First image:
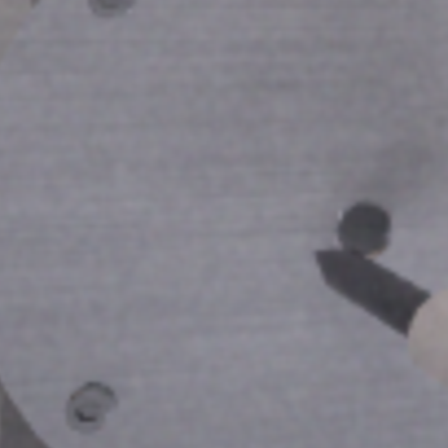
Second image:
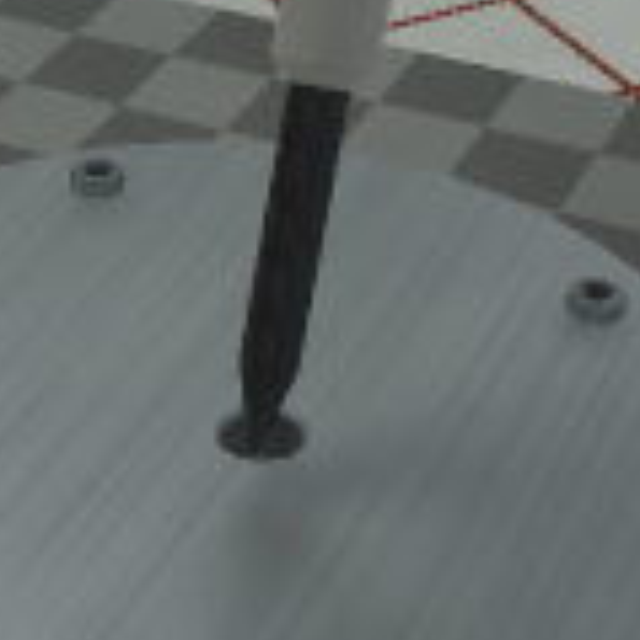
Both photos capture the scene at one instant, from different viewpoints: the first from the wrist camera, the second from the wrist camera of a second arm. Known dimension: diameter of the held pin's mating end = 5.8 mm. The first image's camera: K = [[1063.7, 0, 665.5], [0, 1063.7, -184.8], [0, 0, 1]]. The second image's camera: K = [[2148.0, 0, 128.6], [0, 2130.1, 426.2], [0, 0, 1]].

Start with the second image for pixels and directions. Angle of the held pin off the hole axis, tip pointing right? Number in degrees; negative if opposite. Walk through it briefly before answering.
Tip at (252, 453)
30 mm back along its center line: (309, 141)
If it were straight, that would be at (254, 185)
The difference has a component of 56.3 px right
At about 11.31 px/mm, that's 56.3 / 11.31 = 5.0 mm
Its tail end leans asin(5.0 / 30) = 10° that way, so its tip points left
Answer: -10

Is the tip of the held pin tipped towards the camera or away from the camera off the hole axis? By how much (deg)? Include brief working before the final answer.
If it were straight, the held pin would be seen about 51° from end-on
It's seen about 78° from end-on
Its tail end leans 78 - 51 = 27° away from the camera, so its tip points towards the camera
Answer: towards, 27°

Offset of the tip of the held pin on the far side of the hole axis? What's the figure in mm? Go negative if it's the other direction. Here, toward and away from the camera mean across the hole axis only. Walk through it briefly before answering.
The second image: tip at (252, 453), hole at (261, 432)
The first image: tip at (316, 253), hole at (363, 230)
Let g be the gap along the axis, d the offset away from the second image's camera, and s the offset to the right in the second image
s ≈ -0.9 mm
In the second image it looks -2.1 mm out along the axis: 0.78 g + 0.63 d = -2.1
In the first image it looks -6.4 mm across the axis (right is positive): 0.88 d + 0.48 s = -6.4
Solving: g = 2.8 mm, d = -6.8 mm
Answer: -6.8
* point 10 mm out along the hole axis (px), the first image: (360, 254)
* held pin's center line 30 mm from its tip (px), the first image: (415, 313)
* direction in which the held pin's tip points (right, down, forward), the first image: [-0.67, 0.05, 0.74]
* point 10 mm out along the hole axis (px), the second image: (262, 350)
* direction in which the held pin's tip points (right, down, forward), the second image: [-0.16, 0.96, 0.21]
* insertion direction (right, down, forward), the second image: [0.03, 0.78, 0.62]
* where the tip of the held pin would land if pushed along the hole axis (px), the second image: (252, 476)
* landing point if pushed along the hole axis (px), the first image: (318, 246)
